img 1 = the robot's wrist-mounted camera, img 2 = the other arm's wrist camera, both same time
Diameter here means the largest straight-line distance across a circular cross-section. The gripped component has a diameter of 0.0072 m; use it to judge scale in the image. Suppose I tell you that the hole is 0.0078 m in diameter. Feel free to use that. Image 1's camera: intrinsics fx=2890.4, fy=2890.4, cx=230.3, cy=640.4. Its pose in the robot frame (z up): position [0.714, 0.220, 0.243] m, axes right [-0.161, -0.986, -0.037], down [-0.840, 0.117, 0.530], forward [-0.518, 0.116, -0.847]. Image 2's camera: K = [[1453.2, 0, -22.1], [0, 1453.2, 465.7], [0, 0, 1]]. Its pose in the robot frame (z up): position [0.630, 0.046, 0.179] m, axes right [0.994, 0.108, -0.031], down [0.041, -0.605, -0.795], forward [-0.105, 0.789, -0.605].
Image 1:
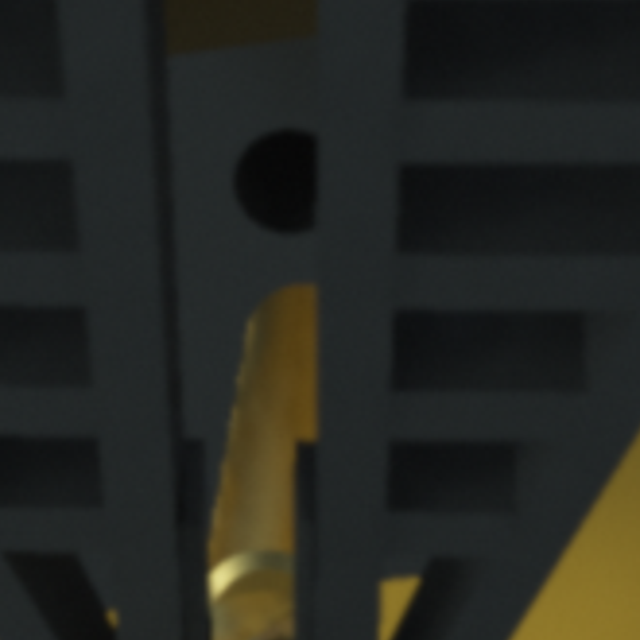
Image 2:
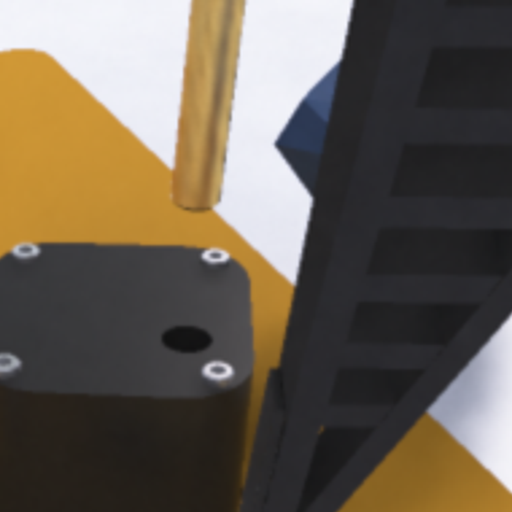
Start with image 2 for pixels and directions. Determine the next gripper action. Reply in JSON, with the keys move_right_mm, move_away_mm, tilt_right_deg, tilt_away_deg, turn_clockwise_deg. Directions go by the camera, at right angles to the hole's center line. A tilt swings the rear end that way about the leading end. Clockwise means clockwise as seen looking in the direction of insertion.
{"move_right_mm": 0.1, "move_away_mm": 1.5, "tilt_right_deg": -3, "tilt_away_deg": -2, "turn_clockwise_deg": 0}
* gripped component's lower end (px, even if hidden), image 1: (306, 334)
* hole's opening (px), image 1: (289, 182)
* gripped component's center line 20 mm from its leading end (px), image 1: (286, 478)
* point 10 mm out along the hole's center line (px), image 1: (286, 242)
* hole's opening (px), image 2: (186, 339)
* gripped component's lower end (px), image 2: (195, 202)
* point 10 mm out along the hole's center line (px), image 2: (190, 281)
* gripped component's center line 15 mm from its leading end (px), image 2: (206, 101)
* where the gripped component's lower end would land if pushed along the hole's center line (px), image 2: (185, 344)
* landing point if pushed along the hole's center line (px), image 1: (311, 181)
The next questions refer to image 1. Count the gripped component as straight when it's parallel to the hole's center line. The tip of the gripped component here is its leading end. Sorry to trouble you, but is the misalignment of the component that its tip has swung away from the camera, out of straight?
Yes
